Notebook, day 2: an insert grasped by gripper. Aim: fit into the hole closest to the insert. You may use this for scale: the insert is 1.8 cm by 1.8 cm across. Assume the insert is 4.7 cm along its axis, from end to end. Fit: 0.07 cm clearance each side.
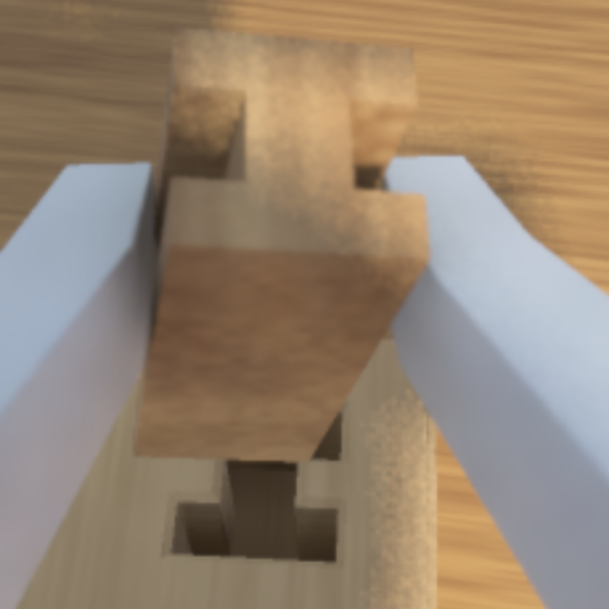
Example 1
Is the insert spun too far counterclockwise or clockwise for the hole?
Counterclockwise
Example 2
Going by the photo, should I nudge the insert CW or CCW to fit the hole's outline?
Nudge it 5.4° CW.
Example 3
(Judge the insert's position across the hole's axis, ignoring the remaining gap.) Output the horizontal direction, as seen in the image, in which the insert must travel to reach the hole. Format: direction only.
right
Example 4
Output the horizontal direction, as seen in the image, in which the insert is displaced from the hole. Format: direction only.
left
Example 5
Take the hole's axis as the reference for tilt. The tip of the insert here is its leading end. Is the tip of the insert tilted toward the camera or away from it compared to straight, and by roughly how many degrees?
Away from the camera, 8.5°
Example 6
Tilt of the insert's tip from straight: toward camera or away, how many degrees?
Away, 8.5°
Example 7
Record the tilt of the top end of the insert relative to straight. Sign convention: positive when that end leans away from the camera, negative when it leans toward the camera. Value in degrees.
-8.5°
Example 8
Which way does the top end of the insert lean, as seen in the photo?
Right
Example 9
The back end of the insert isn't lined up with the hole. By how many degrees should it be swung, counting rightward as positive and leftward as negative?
-10.2°
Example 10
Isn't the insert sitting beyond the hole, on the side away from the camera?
Yes
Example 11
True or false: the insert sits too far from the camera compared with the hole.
True
